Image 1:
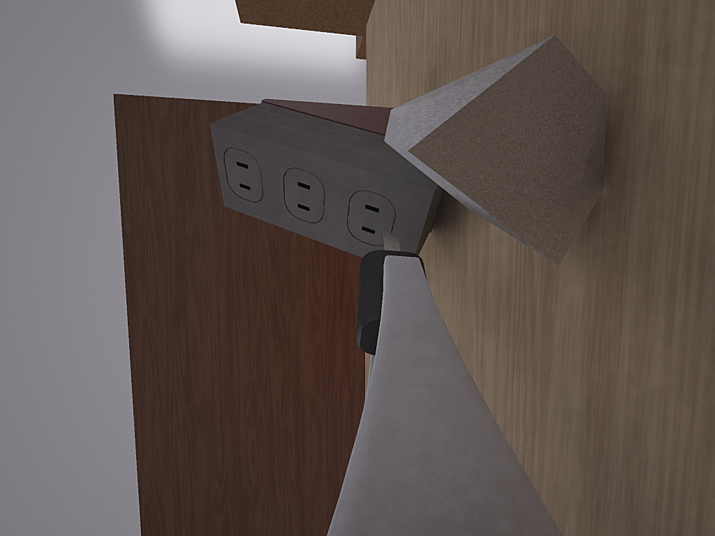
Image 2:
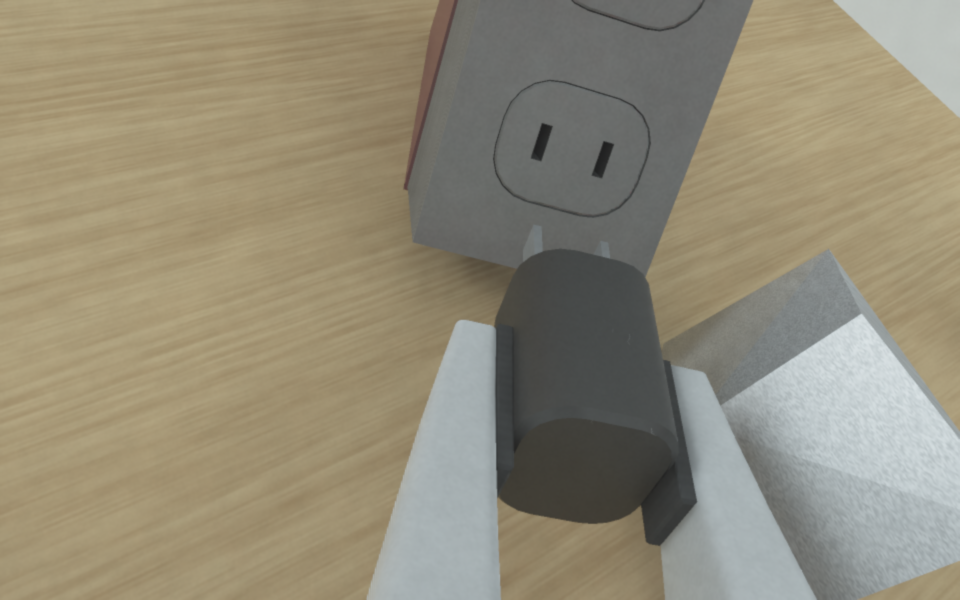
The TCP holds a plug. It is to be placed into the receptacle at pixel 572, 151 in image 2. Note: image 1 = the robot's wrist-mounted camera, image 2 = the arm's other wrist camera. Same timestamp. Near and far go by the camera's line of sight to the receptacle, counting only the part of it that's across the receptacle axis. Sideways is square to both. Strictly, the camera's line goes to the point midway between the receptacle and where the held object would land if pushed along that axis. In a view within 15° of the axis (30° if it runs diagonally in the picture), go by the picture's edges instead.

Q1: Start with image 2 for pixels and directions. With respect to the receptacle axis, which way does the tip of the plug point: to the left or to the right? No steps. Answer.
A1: Right

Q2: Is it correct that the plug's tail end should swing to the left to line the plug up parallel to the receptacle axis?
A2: No

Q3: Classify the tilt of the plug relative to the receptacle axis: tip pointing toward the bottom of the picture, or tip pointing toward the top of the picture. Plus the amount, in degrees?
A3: 21° up

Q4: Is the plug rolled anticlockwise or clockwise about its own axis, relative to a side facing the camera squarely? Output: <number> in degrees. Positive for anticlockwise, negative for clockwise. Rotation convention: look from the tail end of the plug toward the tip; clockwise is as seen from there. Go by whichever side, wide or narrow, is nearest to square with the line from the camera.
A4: -23

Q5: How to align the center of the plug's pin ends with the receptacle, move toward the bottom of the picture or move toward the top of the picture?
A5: Up

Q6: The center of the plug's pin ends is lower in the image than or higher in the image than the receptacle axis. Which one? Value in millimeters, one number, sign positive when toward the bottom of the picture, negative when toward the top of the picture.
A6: 14.2

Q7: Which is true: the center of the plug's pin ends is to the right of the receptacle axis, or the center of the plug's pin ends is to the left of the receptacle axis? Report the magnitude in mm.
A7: 3.8 mm left

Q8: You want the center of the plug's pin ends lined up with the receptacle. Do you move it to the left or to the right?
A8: Right

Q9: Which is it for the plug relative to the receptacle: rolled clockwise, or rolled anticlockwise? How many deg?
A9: 2° anticlockwise
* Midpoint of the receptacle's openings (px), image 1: (370, 219)
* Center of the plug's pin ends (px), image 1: (388, 245)
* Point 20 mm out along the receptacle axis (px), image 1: (353, 241)
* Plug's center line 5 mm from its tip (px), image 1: (389, 252)
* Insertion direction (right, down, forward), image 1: [0.40, -0.58, 0.70]
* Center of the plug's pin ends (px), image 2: (565, 245)
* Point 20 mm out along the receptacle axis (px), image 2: (597, 175)
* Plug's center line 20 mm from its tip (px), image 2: (570, 322)
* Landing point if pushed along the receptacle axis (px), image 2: (550, 222)
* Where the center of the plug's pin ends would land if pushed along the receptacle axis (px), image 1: (398, 228)
